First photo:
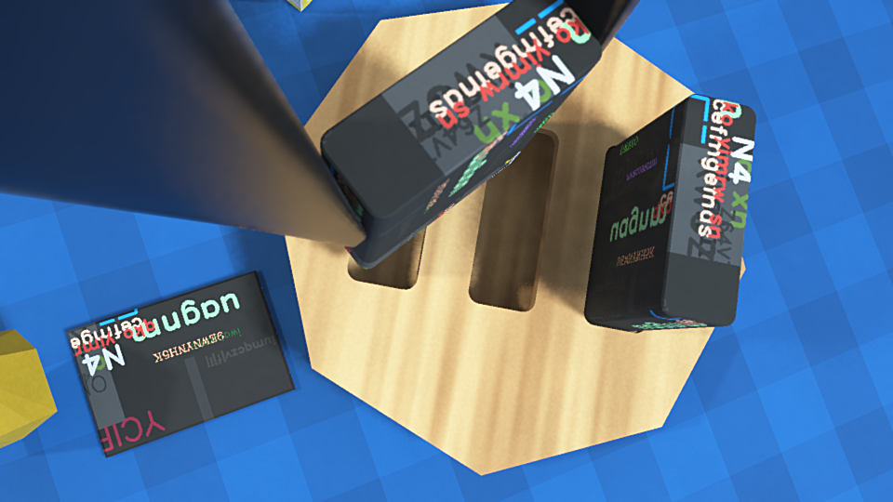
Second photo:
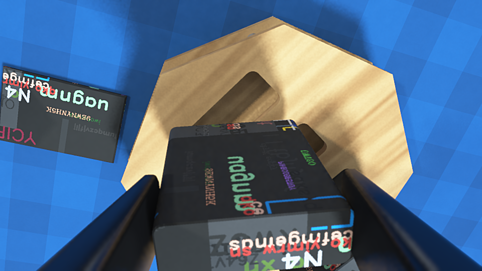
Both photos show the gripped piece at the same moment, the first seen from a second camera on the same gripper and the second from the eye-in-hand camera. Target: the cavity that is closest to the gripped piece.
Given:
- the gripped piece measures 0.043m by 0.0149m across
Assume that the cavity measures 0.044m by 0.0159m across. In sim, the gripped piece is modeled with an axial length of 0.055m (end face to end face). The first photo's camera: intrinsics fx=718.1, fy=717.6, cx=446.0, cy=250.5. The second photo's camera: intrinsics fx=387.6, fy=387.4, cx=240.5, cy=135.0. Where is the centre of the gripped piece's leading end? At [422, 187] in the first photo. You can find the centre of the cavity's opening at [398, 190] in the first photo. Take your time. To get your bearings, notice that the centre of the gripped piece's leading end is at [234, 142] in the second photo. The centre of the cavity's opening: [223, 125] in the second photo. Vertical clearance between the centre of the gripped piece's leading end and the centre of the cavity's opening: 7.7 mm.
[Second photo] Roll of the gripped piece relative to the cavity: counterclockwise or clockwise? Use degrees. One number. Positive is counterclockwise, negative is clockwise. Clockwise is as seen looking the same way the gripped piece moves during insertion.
-42
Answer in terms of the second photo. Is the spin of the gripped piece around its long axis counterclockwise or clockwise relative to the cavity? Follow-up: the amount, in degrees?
clockwise, 42 deg
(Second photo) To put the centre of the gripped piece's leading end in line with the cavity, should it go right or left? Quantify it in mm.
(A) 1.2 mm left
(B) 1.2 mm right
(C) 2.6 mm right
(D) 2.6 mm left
D
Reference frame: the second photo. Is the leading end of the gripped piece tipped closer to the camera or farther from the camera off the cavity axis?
farther
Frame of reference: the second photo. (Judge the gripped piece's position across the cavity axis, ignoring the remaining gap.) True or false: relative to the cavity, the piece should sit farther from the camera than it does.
False
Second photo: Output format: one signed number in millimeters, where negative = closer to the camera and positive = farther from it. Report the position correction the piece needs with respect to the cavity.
-3.8
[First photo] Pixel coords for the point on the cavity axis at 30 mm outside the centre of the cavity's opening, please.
[415, 156]
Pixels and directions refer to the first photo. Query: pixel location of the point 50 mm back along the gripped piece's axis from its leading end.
[461, 107]
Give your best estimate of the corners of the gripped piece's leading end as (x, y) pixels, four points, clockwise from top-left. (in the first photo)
[321, 218], [477, 105], [518, 157], [364, 273]
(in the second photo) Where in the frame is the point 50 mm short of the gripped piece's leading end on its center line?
[253, 231]
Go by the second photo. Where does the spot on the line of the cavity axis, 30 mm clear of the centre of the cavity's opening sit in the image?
[230, 166]
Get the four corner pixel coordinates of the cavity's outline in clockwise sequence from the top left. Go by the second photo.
[164, 151], [253, 67], [283, 98], [196, 177]
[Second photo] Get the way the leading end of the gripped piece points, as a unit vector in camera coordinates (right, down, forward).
[-0.10, -0.38, 0.92]
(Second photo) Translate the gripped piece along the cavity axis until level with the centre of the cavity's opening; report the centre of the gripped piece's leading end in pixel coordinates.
[232, 133]
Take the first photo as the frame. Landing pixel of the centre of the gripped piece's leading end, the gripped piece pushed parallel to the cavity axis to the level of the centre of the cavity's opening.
[417, 194]
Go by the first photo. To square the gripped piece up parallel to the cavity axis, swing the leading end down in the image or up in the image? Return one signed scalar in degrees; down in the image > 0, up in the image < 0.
-1
